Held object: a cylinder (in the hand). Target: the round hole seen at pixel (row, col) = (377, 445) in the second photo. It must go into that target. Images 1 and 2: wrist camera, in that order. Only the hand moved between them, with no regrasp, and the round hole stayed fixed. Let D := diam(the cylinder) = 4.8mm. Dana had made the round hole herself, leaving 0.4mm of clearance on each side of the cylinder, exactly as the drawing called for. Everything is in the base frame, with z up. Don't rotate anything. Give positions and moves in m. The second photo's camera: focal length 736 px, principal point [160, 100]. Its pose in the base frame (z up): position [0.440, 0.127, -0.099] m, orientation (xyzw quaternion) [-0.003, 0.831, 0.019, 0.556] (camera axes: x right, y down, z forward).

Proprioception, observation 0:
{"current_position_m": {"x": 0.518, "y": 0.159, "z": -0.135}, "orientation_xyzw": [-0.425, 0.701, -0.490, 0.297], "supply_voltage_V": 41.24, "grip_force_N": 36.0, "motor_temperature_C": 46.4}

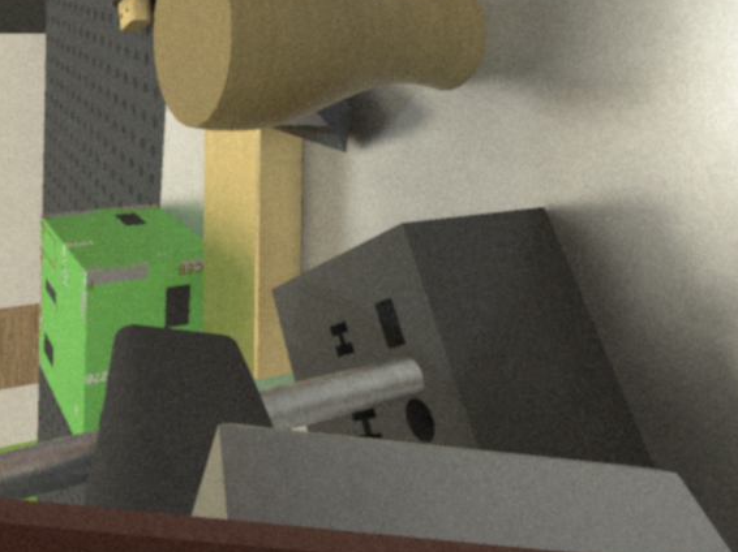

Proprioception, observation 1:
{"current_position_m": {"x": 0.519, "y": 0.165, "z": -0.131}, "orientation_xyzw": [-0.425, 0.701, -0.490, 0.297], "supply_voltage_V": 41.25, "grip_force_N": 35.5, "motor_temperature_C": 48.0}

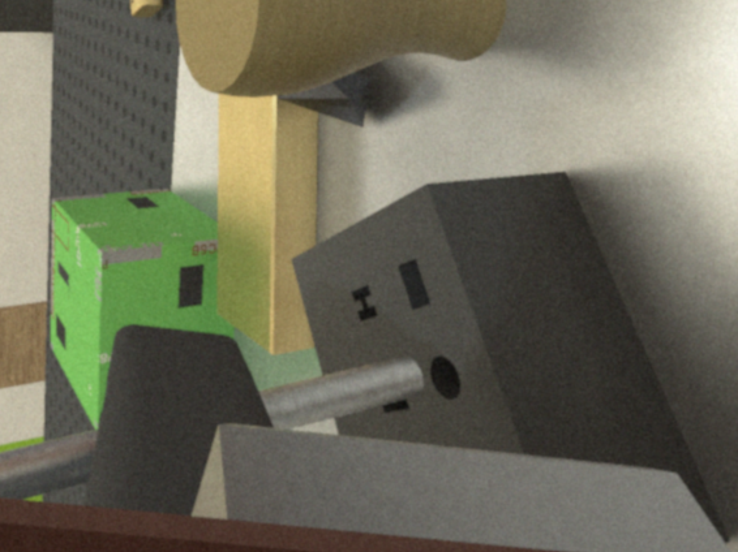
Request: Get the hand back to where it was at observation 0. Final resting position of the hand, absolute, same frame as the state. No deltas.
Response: {"x": 0.518, "y": 0.159, "z": -0.135}
